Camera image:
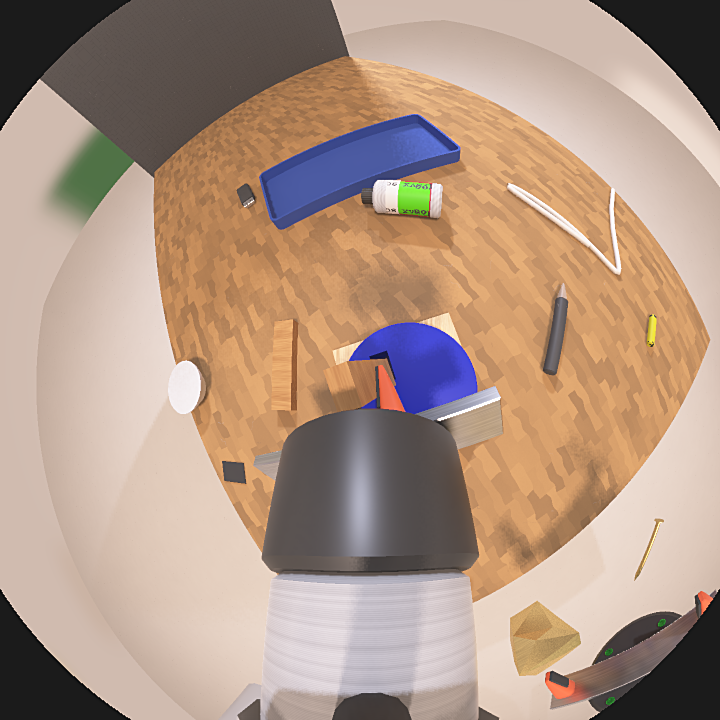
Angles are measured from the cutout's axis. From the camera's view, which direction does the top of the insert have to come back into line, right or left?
Right

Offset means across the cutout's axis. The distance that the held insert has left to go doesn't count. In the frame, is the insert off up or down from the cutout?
down

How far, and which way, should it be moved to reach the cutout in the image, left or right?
2 mm left

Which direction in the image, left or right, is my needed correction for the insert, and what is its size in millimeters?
Left, 2 mm

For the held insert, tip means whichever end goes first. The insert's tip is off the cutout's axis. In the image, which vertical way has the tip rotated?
Up
